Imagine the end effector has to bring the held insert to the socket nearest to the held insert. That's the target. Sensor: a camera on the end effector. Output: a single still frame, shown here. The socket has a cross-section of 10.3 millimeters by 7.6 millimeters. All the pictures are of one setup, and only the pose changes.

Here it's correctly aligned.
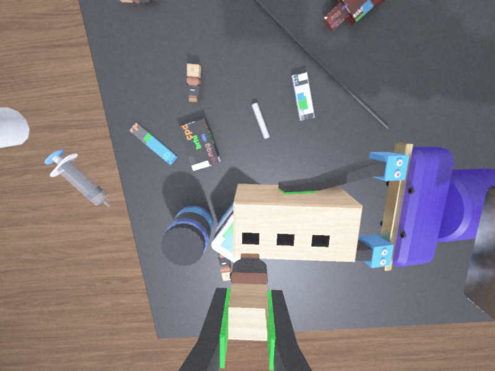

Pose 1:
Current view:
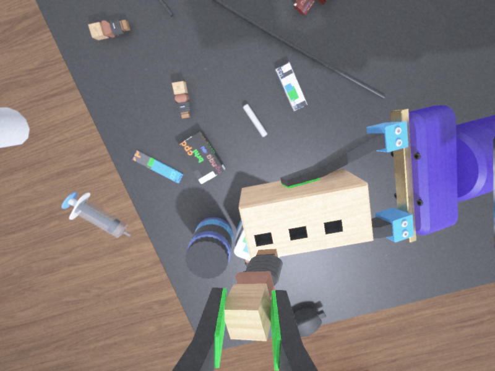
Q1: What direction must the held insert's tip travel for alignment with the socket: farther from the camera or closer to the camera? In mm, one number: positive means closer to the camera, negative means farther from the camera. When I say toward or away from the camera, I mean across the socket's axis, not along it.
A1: -3.3
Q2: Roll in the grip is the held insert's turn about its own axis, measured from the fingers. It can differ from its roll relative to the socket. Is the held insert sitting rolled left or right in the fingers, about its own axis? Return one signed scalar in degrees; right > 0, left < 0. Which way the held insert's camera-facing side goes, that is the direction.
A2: -16
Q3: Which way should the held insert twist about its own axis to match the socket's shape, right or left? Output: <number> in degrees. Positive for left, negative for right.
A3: -2
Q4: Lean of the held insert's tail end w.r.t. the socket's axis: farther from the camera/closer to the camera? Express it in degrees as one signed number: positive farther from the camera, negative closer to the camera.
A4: 4
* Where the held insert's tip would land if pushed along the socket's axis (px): (266, 233)

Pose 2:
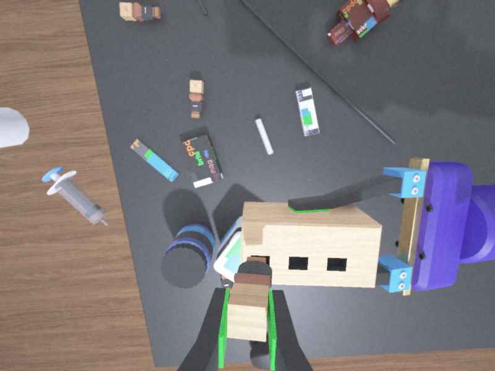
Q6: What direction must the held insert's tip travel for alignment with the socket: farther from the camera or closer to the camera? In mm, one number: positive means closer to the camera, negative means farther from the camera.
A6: -3.8
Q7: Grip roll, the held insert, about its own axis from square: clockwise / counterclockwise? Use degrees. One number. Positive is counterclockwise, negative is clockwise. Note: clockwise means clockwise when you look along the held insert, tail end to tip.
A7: 0
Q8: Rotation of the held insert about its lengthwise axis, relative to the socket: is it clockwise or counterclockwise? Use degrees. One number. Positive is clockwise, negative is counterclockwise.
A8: 0
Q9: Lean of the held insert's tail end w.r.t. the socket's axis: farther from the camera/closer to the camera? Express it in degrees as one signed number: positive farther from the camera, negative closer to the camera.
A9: 0
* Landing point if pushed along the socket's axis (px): (256, 255)

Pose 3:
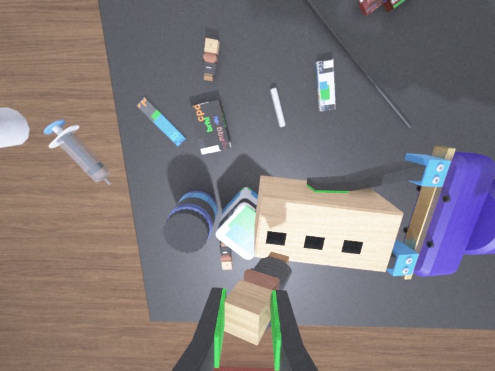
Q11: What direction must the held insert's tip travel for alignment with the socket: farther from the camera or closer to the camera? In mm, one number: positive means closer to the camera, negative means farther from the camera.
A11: 4.5
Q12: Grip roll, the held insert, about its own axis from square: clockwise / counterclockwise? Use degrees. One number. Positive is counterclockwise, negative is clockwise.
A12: 0
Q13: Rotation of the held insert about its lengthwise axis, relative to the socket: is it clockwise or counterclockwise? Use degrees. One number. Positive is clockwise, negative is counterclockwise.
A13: -4
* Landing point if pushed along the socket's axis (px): (277, 245)
